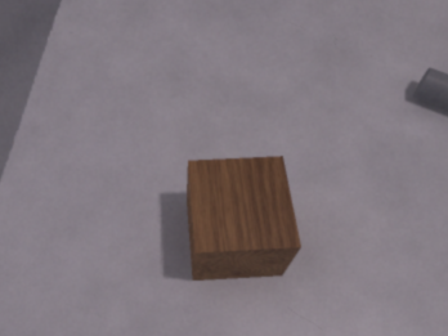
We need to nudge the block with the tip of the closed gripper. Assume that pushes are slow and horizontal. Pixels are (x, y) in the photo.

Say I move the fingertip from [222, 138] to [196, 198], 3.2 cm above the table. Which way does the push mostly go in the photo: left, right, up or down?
down

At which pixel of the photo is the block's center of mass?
[236, 220]

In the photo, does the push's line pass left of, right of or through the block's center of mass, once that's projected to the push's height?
Left of it

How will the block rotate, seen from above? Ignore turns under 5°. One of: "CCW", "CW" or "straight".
CCW
